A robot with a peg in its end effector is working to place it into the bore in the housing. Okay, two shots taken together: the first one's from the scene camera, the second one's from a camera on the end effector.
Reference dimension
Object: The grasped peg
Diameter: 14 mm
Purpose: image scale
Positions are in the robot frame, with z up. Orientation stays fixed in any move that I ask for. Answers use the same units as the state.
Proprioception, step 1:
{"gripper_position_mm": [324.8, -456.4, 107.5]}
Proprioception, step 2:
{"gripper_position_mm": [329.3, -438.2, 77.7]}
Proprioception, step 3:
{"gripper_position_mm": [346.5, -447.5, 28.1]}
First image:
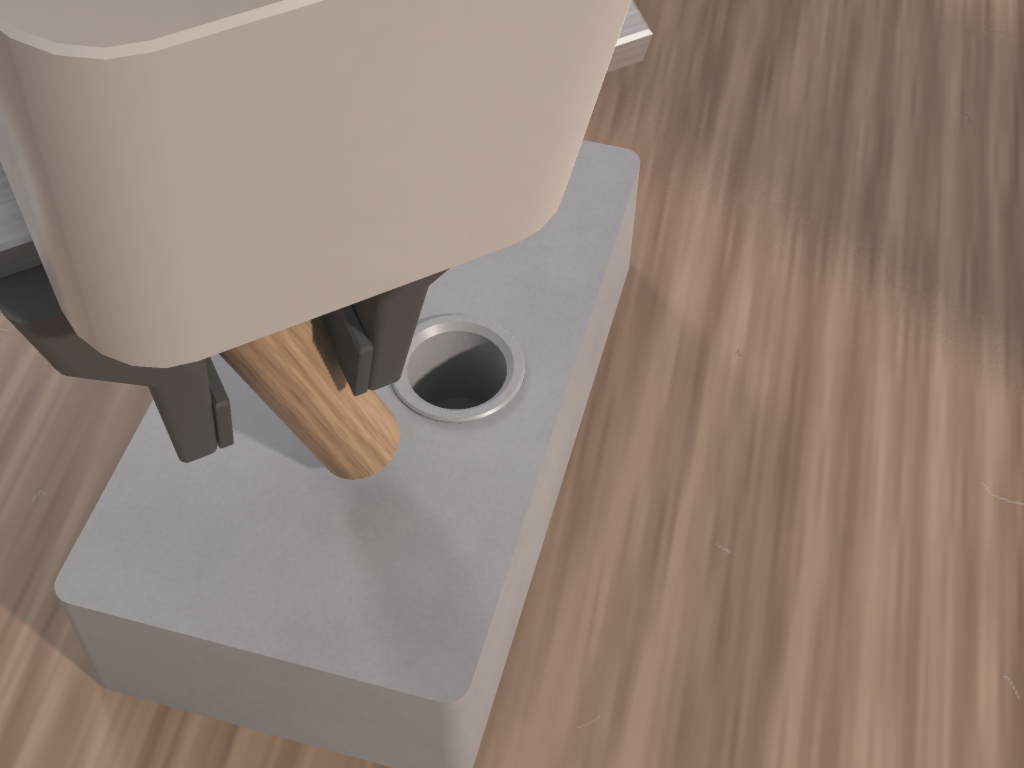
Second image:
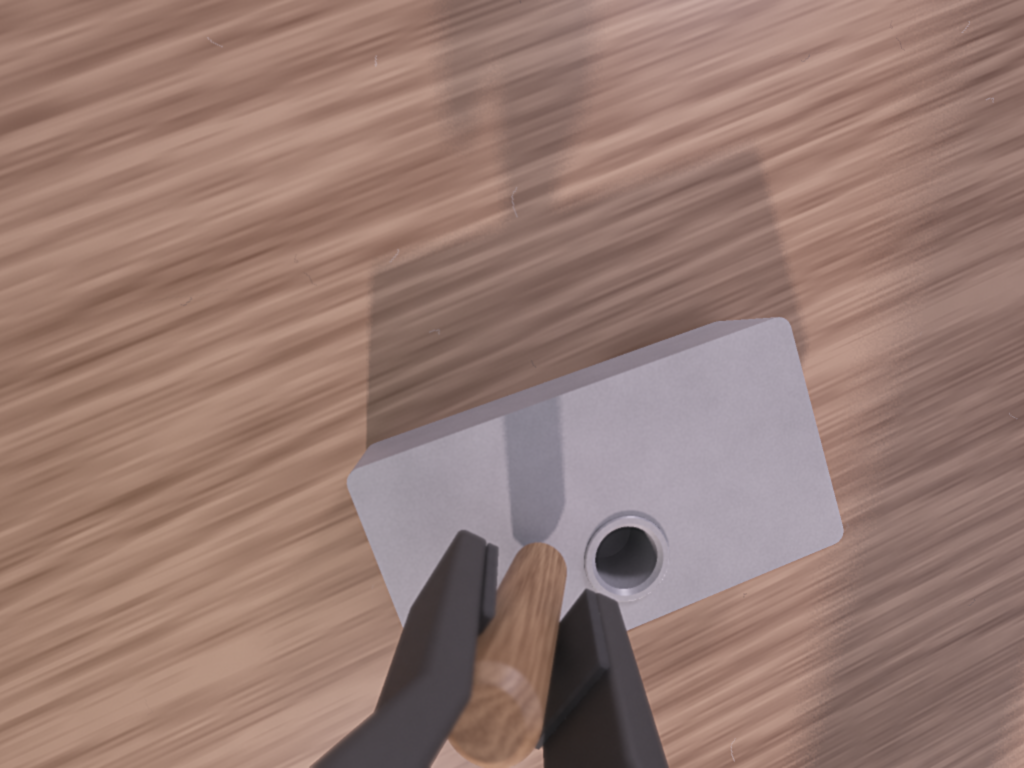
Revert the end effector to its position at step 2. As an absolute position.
[329.3, -438.2, 77.7]
